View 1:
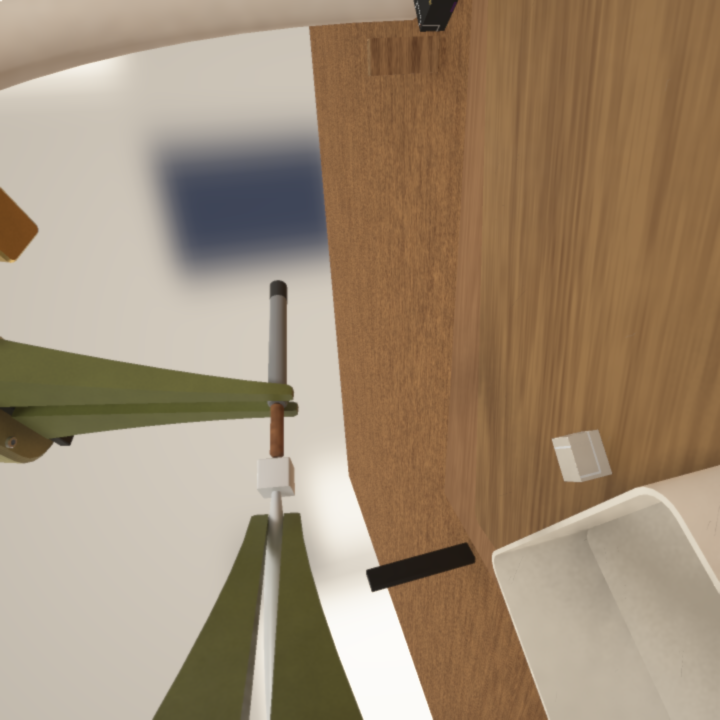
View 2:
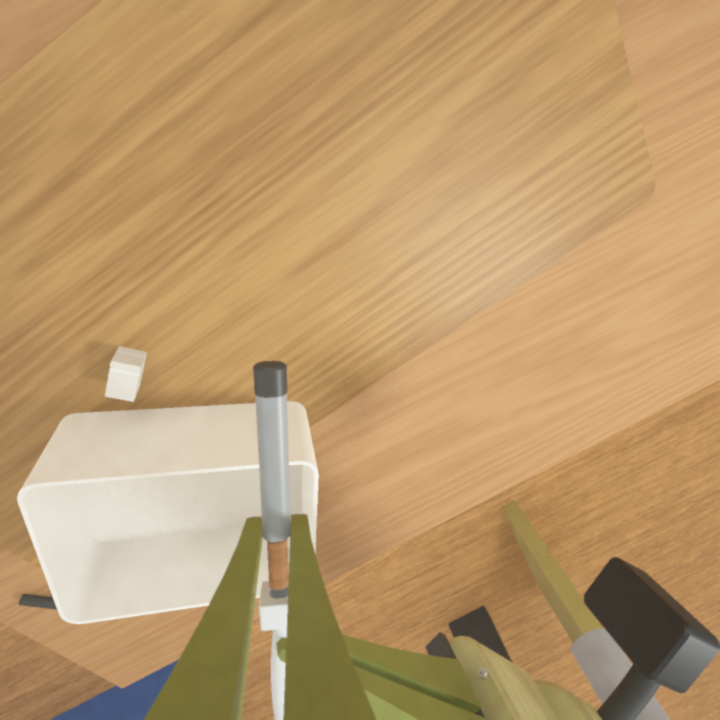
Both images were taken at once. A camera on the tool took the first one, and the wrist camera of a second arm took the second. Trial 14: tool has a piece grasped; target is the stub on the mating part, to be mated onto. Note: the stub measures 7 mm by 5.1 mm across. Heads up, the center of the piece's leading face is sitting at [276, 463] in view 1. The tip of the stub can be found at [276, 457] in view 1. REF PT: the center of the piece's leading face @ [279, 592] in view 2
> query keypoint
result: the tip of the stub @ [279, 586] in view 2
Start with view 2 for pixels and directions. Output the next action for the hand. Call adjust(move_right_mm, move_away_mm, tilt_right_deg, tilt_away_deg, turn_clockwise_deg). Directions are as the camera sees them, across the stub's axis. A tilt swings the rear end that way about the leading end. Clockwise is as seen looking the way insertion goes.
adjust(-0.2, 0.0, 0, 0, 0)

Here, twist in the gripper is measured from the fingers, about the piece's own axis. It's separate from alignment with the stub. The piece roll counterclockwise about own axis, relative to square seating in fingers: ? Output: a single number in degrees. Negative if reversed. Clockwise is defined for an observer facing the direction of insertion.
7

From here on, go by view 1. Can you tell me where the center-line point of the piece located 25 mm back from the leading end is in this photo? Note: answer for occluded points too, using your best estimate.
[276, 533]

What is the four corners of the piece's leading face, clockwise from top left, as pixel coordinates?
[257, 459], [289, 456], [294, 468], [264, 470]

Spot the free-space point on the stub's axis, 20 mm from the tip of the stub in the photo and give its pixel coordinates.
[276, 511]

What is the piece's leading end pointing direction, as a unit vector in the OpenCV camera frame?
[-0.08, -0.86, 0.51]

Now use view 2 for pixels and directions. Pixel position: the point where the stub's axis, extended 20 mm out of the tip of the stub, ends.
[280, 629]

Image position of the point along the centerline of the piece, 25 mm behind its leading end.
[281, 644]

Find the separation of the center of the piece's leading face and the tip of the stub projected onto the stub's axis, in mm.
2.4

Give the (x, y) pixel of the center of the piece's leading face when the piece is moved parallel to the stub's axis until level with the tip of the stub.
[279, 586]

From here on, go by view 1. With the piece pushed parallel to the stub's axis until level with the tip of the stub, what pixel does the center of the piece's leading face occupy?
[276, 457]
